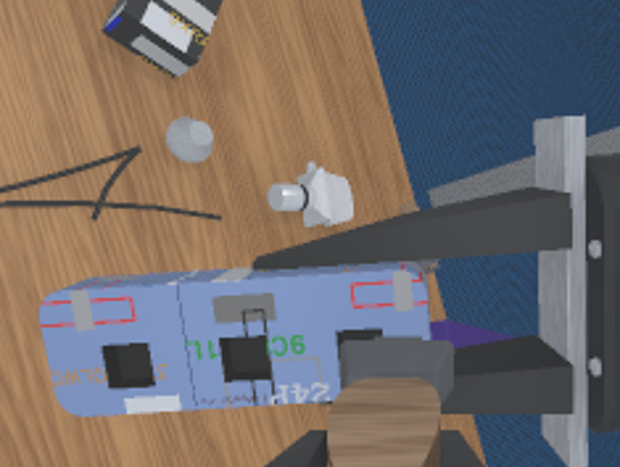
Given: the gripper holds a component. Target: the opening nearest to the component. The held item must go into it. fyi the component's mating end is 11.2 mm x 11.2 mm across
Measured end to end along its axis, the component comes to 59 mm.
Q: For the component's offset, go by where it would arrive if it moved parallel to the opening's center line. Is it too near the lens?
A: Yes
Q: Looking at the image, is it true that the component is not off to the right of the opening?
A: No
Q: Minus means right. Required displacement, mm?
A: 9 mm
